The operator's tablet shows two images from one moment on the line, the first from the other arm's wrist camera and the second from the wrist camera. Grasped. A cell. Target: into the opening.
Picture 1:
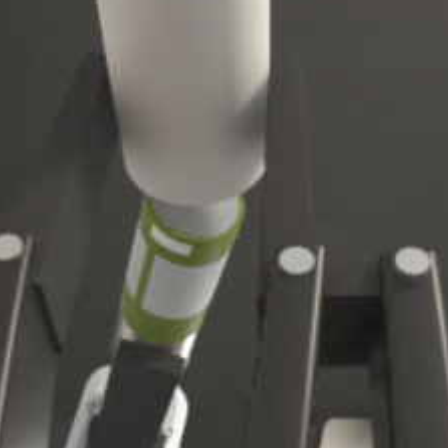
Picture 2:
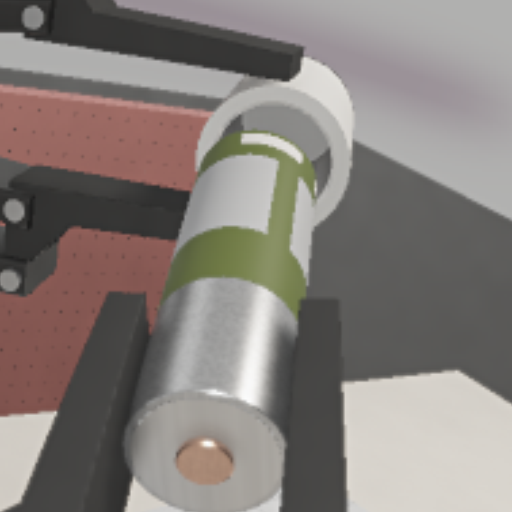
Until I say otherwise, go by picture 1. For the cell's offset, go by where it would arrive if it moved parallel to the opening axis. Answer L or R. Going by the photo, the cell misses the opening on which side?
L

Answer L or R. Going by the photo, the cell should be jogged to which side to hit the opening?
R

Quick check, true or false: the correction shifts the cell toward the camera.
False

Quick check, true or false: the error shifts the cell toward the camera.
True

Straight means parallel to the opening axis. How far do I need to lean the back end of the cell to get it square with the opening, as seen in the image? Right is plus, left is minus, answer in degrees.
15°

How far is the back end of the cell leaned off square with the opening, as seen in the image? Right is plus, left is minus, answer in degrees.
-15°

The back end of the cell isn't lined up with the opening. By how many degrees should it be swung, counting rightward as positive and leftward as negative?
+15°

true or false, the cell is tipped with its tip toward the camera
true

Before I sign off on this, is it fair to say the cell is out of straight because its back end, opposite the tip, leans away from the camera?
Yes
